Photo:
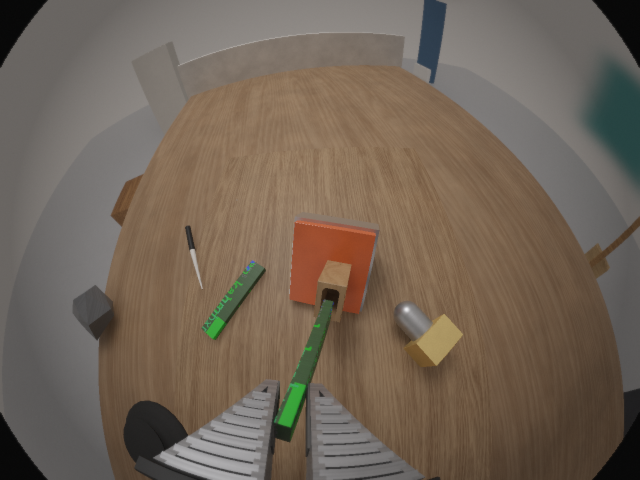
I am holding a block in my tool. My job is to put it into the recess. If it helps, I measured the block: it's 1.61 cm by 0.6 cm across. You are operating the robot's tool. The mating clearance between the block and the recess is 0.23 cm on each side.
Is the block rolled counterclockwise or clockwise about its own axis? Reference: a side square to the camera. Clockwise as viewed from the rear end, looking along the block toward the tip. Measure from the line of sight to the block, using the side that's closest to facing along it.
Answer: counterclockwise

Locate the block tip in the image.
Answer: (327, 311)

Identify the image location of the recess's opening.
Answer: (329, 302)

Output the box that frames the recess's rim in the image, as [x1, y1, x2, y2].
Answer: [319, 287, 340, 317]

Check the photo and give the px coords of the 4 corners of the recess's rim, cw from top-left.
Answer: (322, 287), (340, 290), (335, 317), (319, 314)

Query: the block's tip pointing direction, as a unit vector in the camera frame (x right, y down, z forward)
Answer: [0.21, -0.29, 0.93]

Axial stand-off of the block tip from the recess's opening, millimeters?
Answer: 6.0 mm

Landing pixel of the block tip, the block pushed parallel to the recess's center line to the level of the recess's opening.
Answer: (328, 305)
